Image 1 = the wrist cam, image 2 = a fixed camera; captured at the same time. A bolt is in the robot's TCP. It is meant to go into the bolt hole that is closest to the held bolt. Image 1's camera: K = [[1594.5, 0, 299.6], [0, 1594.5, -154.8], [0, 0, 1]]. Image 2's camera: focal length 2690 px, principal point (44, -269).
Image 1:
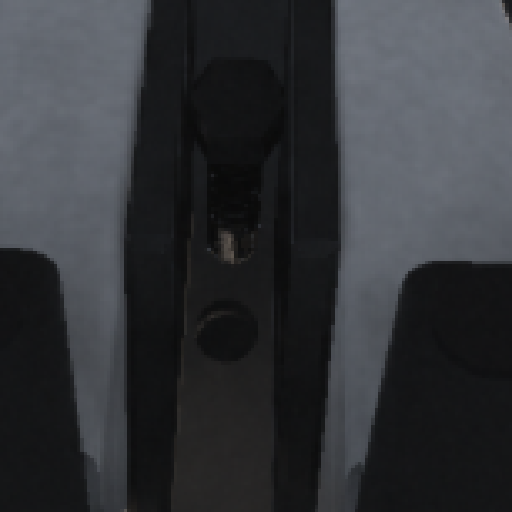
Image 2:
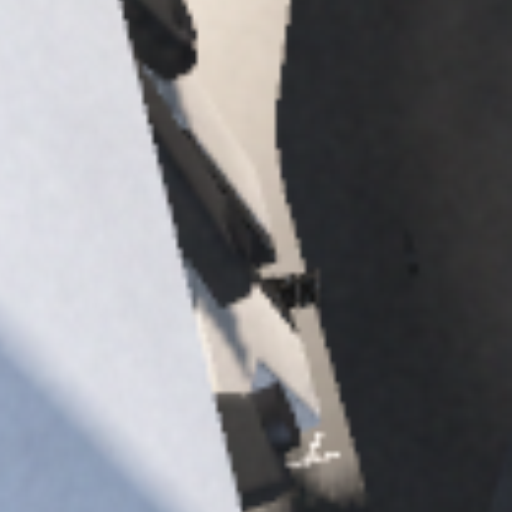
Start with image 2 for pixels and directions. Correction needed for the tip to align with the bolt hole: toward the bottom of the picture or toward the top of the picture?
up

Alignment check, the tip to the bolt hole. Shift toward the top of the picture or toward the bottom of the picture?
up

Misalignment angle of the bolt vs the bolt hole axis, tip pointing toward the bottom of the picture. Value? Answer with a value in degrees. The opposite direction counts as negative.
-0.9

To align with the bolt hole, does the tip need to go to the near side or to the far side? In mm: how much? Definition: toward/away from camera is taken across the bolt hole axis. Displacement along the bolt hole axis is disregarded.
2.9 mm to the near side

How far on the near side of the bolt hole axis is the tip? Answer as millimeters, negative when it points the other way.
-2.9
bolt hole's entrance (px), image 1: (226, 330)
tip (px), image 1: (232, 240)
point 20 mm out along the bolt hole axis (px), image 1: (230, 218)
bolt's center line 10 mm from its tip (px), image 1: (235, 173)
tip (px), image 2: (318, 287)
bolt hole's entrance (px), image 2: (410, 254)
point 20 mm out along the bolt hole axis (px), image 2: (166, 290)
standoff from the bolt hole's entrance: 7.2 mm
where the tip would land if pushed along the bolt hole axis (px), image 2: (405, 274)
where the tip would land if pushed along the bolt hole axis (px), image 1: (231, 279)

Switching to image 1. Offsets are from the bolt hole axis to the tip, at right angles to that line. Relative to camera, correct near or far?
Near

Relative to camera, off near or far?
Far
